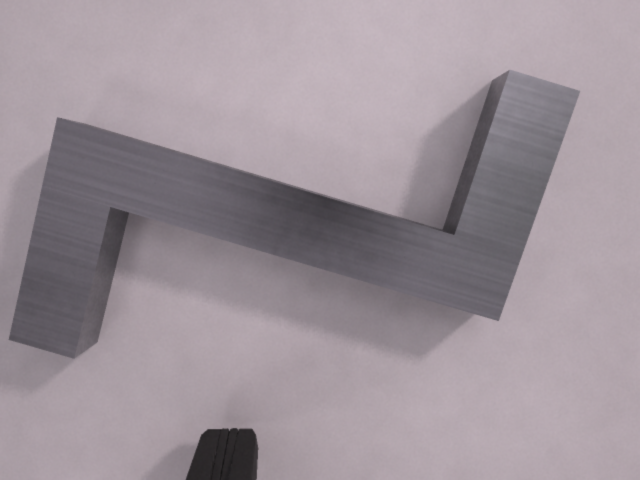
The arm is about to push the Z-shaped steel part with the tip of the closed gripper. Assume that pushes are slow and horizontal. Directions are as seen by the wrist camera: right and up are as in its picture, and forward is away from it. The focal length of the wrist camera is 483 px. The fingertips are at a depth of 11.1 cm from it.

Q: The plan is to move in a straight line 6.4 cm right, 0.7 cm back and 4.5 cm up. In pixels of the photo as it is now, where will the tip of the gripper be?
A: (520, 239)

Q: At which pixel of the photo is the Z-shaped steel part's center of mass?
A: (284, 218)

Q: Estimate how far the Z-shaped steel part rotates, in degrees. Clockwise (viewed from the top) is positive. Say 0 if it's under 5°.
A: -14
